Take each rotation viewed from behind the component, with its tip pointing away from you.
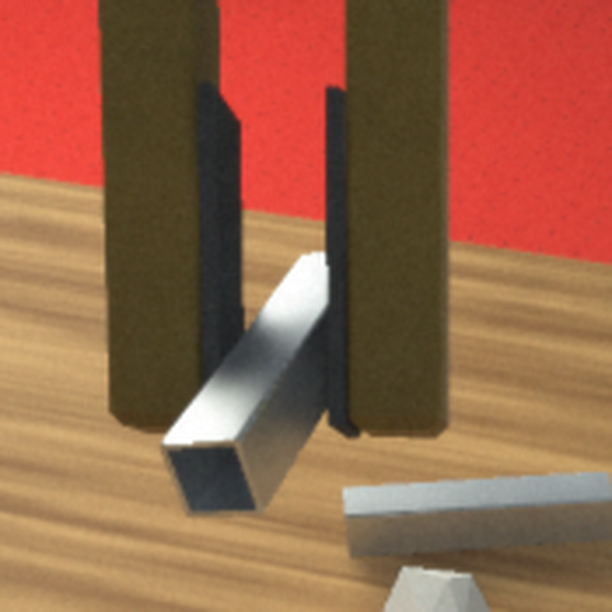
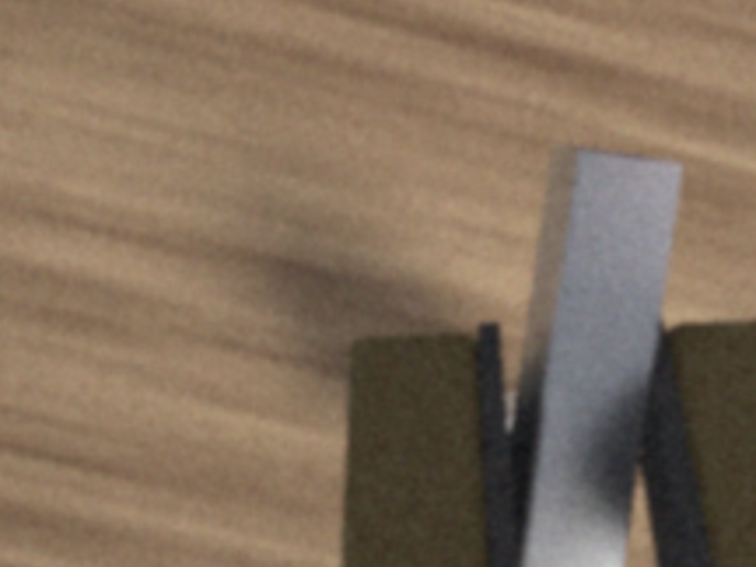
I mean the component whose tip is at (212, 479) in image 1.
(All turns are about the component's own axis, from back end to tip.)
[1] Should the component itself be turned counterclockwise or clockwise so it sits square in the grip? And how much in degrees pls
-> counterclockwise, 10°
